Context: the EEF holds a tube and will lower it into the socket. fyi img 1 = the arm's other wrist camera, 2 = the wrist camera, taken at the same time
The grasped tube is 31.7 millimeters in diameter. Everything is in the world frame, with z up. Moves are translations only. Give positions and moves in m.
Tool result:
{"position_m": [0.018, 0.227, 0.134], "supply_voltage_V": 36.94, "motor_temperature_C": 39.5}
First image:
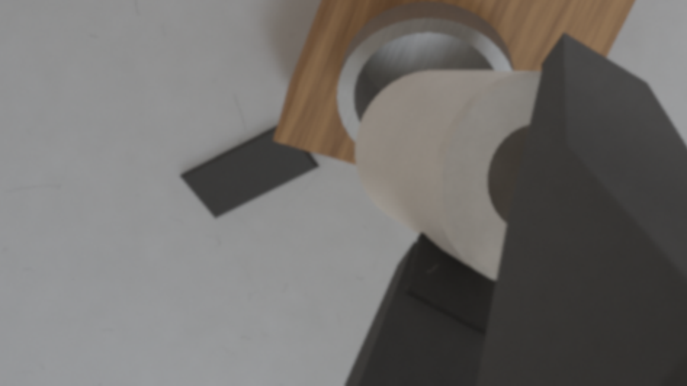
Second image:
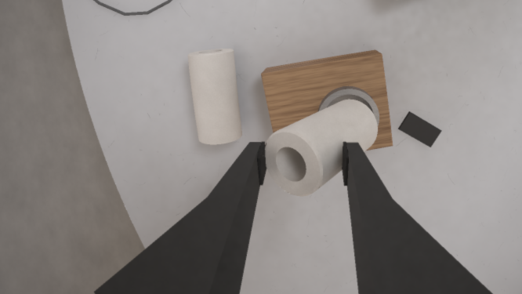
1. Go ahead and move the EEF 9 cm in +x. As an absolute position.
[0.108, 0.227, 0.134]
